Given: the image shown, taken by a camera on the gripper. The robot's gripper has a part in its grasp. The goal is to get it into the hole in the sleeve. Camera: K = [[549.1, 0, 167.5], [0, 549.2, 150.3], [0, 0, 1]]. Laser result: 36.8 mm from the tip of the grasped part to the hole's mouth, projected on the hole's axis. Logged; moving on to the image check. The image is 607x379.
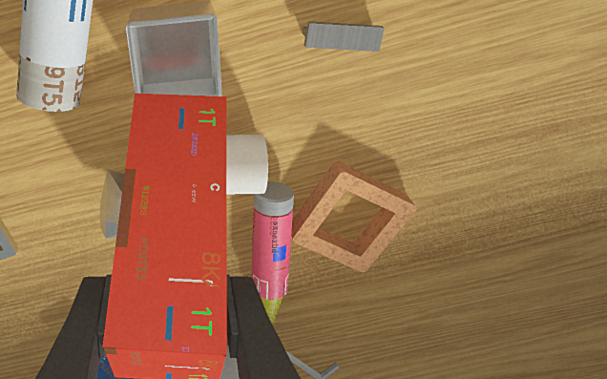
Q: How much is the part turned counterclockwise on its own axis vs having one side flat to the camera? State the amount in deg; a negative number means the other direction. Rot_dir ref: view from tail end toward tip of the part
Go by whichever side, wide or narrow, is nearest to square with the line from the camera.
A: +2
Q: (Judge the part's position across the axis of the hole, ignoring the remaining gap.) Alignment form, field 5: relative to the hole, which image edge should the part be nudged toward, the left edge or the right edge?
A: Left edge
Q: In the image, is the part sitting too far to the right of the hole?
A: Yes
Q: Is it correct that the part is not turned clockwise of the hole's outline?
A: No
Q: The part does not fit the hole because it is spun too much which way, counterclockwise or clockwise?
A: clockwise
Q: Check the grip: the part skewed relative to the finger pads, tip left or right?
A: Right
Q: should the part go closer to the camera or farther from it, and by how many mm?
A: closer to the camera, 9 mm
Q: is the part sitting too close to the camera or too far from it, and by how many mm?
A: too far from the camera, 9 mm
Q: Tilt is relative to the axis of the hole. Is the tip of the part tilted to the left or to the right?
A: The tip is tilted to the right.
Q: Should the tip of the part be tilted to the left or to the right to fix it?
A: The tip should be tilted to the left.
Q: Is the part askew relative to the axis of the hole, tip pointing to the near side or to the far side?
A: Near side
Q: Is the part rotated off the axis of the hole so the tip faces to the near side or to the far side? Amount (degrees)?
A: 29° to the near side
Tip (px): (180, 122)
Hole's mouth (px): (175, 62)
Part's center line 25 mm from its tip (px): (176, 187)
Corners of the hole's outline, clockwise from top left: (132, 28), (211, 20), (216, 95), (141, 102)
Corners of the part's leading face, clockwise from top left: (134, 92), (226, 95), (220, 149), (140, 145)
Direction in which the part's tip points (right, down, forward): [0.06, -0.82, 0.57]
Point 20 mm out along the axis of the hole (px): (176, 79)
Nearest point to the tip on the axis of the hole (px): (176, 96)
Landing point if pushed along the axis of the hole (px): (178, 85)
